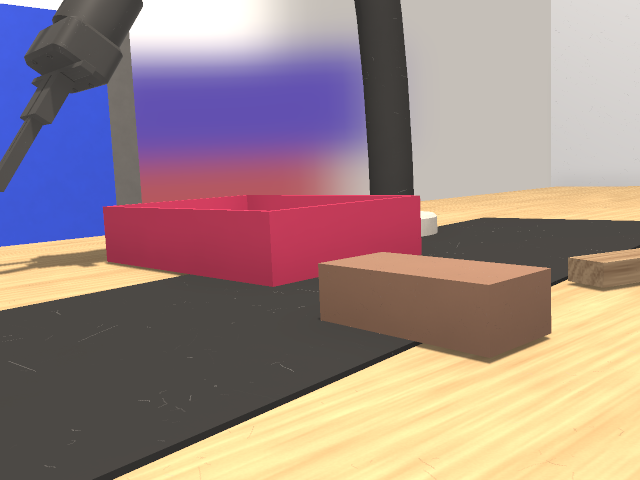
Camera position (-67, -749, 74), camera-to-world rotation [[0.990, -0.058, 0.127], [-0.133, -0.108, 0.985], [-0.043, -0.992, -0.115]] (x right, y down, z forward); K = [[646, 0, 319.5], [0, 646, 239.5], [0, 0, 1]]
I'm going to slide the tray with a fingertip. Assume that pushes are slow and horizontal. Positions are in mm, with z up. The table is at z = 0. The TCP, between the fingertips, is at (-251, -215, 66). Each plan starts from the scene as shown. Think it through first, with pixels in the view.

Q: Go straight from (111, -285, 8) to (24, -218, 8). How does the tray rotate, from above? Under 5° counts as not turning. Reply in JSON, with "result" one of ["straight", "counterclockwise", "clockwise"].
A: Center of mass: (257, 240)
Path: (475, 246) to (346, 242)
Looking along the push, its line passes 47 mm right of the center of mass.
Pushing on the right turns it counterclockwise.
Answer: {"result": "counterclockwise"}

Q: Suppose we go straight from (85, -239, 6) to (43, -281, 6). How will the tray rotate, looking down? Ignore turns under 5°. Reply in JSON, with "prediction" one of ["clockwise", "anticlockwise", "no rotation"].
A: Center of mass: (257, 240)
Path: (424, 243) to (386, 253)
Looking along the push, its line passes 110 mm left of the center of mass.
Pushing on the left turns it clockwise.
Answer: {"prediction": "clockwise"}

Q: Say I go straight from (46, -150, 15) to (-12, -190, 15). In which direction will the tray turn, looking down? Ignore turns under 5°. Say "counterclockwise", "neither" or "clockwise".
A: Center of mass: (257, 240)
Path: (356, 225) to (300, 233)
Looking along the push, its line passes 2 mm right of the center of mass.
That leaves almost no lever to turn it.
Answer: neither

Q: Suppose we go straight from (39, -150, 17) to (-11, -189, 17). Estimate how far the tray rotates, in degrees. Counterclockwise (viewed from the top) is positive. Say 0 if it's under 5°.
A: Center of mass: (257, 240)
Path: (349, 224) to (300, 231)
The line of the push goes through the center of mass.
That leaves almost no lever to turn it.
Answer: 0
